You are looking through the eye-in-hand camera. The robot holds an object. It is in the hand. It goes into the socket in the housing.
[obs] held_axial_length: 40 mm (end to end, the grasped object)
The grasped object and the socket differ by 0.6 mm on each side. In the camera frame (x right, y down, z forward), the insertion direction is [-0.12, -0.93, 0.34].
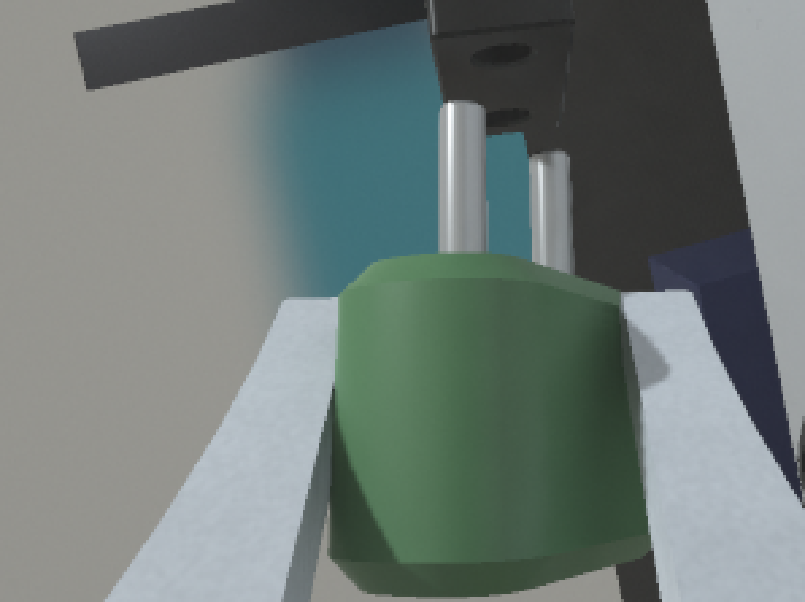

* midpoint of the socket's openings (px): (504, 90)
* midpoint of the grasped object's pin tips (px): (509, 131)
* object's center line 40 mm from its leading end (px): (517, 565)
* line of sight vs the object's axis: 73 deg
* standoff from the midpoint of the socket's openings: 4.4 mm
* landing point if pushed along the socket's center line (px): (504, 90)
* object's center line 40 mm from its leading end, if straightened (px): (562, 561)

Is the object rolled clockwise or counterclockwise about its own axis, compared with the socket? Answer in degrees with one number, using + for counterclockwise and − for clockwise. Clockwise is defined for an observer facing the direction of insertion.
+27

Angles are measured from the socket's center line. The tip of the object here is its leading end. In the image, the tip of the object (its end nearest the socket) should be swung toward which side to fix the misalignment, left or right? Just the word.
left

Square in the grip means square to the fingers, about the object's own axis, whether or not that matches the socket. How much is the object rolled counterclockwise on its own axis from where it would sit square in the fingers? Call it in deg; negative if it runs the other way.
+27
